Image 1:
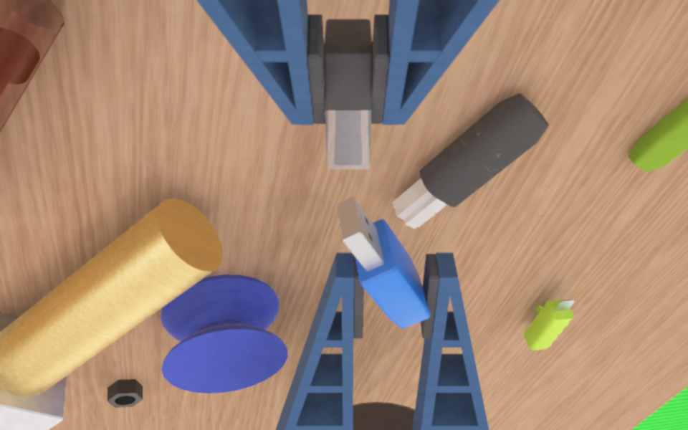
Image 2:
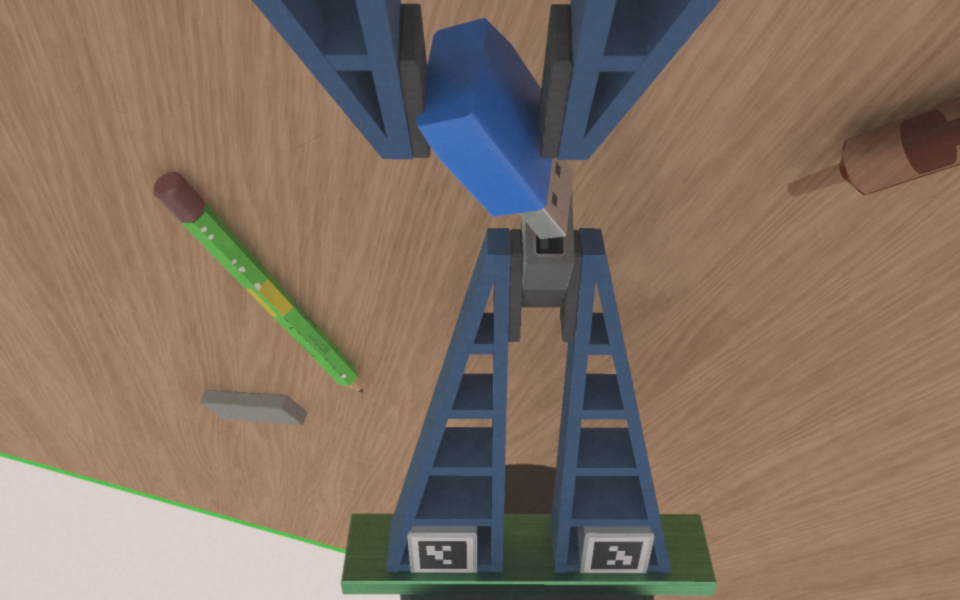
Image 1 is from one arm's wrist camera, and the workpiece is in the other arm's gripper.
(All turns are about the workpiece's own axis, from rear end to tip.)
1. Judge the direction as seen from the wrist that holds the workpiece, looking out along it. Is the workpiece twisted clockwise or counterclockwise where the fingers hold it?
Clockwise
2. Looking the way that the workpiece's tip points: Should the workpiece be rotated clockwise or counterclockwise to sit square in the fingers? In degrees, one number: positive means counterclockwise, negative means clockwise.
8.4
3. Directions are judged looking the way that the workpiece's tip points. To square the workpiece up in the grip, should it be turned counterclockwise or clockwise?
Counterclockwise
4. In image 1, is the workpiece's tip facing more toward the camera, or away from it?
Toward
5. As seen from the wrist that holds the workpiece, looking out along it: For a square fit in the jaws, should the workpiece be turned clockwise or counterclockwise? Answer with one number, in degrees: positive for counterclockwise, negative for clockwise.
8.4
